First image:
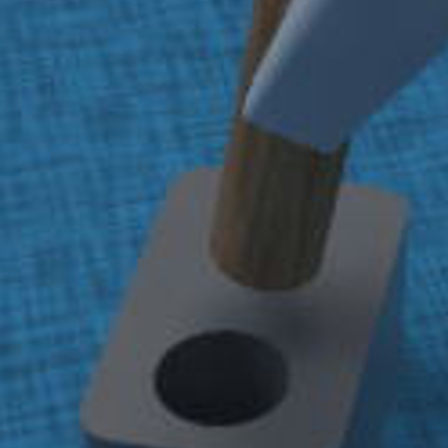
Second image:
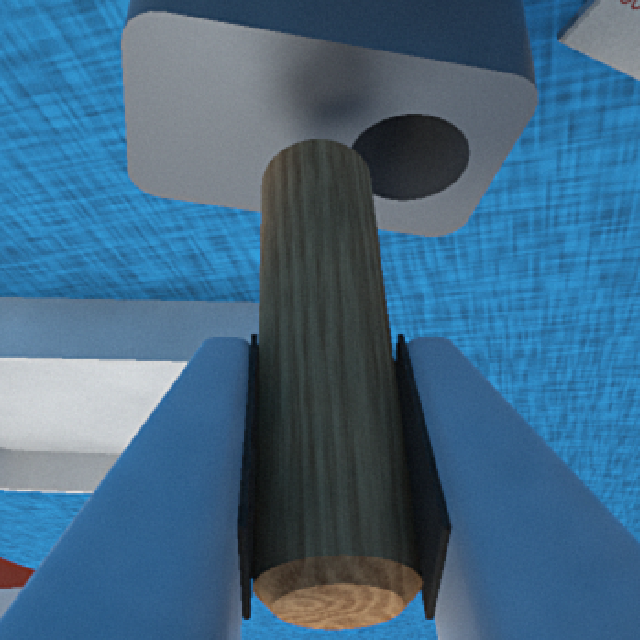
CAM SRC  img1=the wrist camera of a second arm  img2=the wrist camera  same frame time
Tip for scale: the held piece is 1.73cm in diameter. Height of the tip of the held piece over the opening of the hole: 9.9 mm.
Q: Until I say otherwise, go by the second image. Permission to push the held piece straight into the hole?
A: No. Swing the held piece's back end 4° to the left and 10° away from the viewer, pivoting on its leading end. Move the held piece 15 mm to the right and 7 mm away from the viewer. Then push it straight in.
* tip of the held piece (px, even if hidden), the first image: x=263, y=259
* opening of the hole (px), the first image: x=222, y=377
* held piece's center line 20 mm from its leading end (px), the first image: x=283, y=165
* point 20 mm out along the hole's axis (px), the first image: x=215, y=280
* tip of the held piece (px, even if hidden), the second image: x=315, y=178
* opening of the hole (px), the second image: x=408, y=160
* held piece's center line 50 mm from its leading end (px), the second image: x=329, y=447
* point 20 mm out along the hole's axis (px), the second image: x=411, y=254
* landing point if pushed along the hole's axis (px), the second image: x=317, y=132
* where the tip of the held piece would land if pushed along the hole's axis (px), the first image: x=265, y=307
